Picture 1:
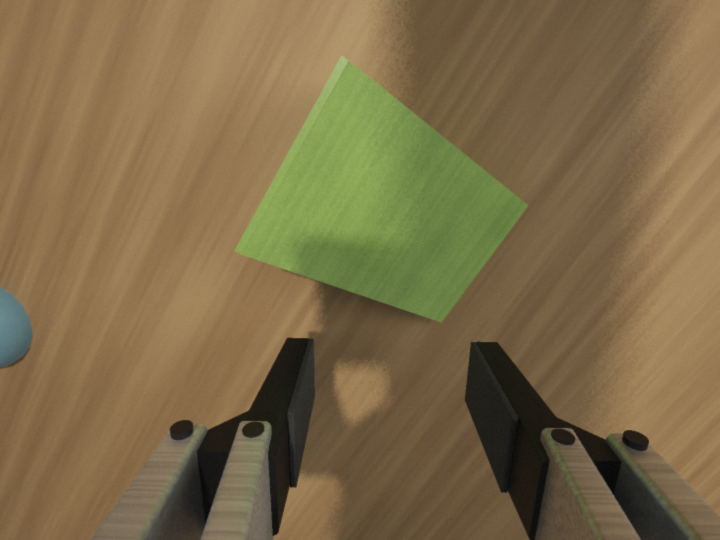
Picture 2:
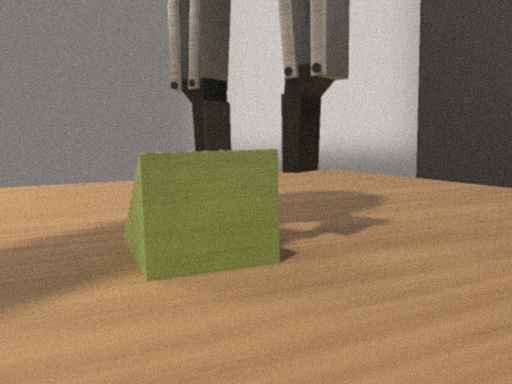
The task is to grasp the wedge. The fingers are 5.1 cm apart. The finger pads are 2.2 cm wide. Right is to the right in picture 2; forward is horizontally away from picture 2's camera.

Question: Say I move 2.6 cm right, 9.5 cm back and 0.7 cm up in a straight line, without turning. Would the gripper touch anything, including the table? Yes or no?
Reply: Yes
